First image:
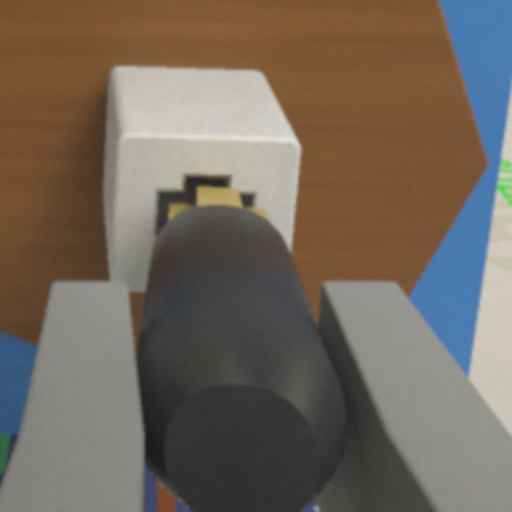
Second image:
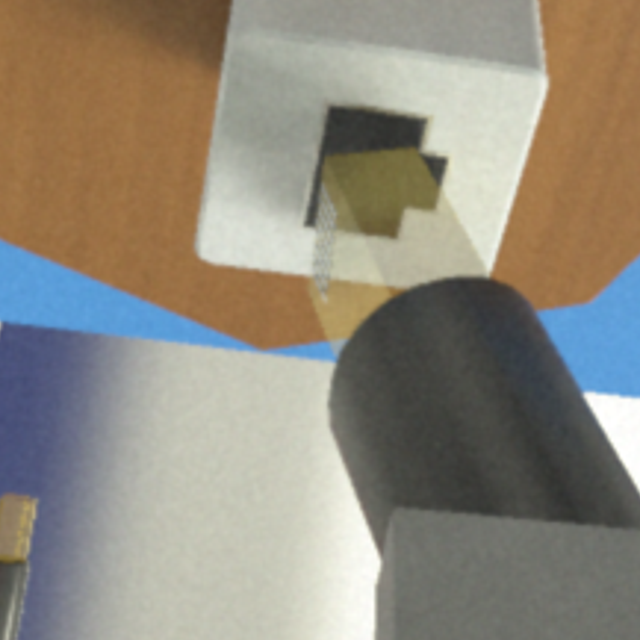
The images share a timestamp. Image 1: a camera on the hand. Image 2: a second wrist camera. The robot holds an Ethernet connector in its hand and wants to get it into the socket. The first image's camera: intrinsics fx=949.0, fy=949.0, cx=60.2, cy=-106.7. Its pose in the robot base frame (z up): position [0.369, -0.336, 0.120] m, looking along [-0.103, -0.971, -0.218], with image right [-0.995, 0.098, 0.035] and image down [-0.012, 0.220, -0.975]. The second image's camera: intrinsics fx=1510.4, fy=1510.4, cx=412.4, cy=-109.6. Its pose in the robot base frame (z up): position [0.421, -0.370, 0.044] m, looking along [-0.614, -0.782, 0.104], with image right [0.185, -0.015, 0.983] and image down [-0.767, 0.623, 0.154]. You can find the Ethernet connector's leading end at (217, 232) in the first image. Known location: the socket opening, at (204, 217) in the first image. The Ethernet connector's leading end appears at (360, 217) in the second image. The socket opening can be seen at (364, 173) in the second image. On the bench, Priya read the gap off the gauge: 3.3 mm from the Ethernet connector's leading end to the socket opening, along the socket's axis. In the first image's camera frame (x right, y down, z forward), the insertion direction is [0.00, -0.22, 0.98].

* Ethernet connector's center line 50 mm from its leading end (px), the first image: (236, 414)
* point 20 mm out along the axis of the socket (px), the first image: (232, 321)
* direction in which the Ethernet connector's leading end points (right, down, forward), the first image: [0.14, 0.09, 0.99]
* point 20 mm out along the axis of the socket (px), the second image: (356, 404)
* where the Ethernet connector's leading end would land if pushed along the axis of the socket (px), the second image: (361, 184)
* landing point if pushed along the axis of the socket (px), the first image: (212, 218)
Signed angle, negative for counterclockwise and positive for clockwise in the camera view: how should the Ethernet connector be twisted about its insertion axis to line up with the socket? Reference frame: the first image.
2°
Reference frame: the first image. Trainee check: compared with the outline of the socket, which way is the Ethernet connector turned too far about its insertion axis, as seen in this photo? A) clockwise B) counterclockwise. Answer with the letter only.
B
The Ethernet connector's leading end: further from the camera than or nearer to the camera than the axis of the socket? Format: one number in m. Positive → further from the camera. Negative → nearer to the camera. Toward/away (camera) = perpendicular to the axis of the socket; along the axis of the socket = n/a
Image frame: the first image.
0.0003
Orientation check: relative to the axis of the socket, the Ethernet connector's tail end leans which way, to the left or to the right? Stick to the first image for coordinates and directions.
left
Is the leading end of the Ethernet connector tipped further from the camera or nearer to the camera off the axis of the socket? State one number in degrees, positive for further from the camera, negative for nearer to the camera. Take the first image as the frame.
19
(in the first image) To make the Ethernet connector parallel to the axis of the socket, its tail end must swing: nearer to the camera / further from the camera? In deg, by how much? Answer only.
further, 19°
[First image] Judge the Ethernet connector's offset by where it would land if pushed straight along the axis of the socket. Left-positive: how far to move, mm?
1.0 mm
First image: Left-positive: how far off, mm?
-1.0 mm
